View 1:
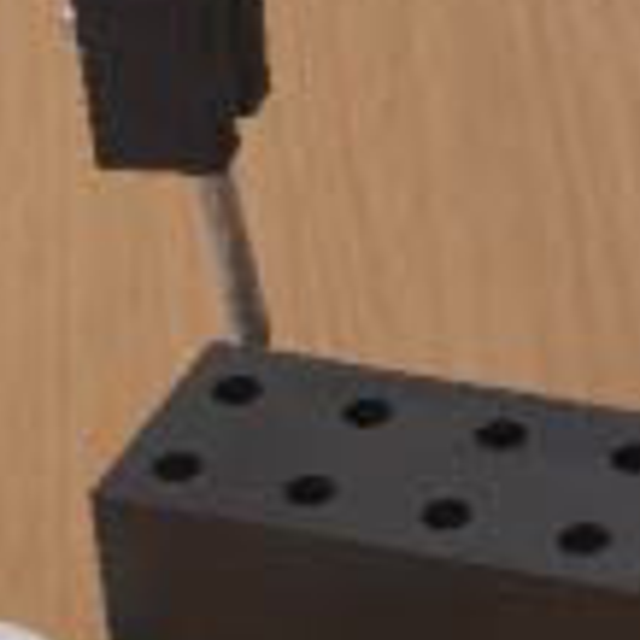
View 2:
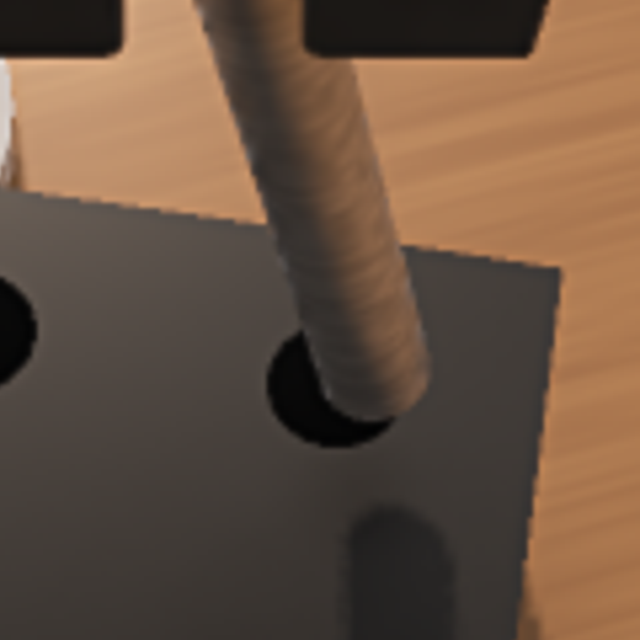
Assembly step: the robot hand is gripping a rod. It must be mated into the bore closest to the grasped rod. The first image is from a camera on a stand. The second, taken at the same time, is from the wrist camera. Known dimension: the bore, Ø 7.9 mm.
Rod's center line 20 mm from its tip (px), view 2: [320, 184]
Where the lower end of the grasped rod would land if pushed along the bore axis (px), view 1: [259, 385]
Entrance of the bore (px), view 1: [237, 390]
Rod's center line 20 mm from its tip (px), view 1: [230, 241]
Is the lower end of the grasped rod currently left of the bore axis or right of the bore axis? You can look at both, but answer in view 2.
Right
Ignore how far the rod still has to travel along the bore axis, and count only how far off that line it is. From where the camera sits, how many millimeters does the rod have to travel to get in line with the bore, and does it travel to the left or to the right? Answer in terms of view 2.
2.2 mm, to the left
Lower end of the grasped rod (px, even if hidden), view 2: [376, 375]
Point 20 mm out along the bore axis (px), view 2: [351, 218]
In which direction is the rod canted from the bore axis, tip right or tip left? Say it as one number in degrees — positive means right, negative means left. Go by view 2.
11
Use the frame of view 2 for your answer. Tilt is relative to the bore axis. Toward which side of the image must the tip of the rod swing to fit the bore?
Left
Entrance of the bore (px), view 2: [335, 384]
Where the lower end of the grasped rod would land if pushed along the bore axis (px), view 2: [369, 432]
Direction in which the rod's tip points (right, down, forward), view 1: [0.09, 0.70, 0.71]
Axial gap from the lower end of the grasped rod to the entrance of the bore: 7.7 mm
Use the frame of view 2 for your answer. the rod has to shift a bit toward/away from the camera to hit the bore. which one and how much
away, 2.7 mm
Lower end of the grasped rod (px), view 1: [255, 341]
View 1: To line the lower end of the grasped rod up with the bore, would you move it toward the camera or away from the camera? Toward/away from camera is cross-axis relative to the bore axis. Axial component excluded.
Toward
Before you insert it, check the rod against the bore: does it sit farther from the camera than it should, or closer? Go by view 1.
Farther
